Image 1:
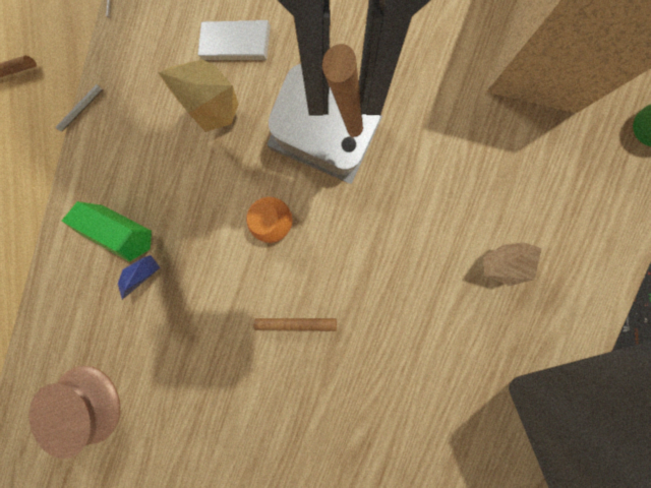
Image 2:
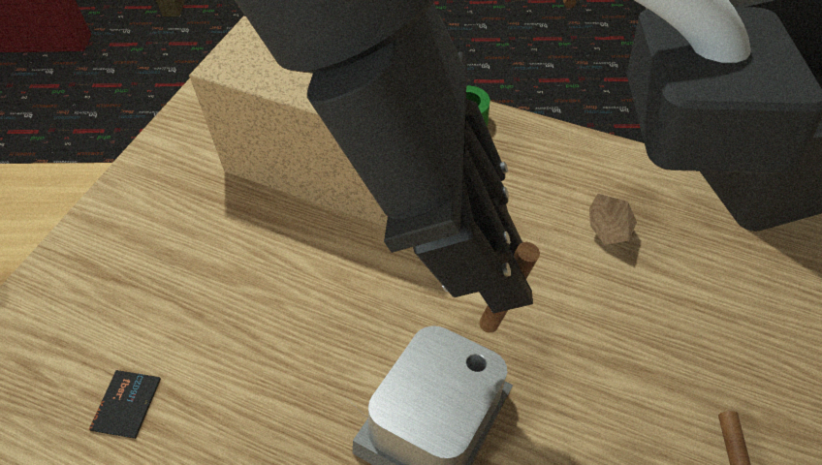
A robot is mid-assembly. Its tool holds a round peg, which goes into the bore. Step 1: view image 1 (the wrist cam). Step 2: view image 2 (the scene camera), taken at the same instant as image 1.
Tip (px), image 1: [355, 128]
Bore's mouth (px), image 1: [348, 144]
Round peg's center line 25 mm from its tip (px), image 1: [351, 111]
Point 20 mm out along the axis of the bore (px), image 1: [352, 132]
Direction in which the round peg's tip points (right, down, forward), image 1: [0.19, -0.19, 0.96]
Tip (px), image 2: [488, 323]
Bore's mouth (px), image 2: [476, 362]
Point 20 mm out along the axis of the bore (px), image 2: [481, 337]
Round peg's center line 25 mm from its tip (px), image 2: [503, 297]
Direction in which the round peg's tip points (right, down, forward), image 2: [-0.15, 0.55, 0.82]
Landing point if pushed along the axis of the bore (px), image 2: [480, 362]
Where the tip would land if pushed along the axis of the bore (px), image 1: [349, 147]

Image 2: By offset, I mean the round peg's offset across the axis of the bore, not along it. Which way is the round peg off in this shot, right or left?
It's off to the right.

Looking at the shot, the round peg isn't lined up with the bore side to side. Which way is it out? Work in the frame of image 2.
Right

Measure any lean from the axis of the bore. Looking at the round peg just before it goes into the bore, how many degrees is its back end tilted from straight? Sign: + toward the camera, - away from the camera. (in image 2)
+10°

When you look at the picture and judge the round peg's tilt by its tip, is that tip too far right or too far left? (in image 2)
The tip is too far left.

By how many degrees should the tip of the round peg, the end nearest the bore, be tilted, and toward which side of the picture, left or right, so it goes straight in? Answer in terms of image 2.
8° to the right

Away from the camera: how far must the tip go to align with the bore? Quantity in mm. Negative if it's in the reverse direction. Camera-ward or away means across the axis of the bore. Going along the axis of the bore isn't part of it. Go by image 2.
-0.5

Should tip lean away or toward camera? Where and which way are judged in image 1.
toward

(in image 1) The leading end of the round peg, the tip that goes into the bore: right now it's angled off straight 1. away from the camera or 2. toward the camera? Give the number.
1

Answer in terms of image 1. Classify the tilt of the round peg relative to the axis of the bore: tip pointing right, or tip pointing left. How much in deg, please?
8 degrees right

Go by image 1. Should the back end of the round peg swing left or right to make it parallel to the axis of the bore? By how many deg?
8 degrees right
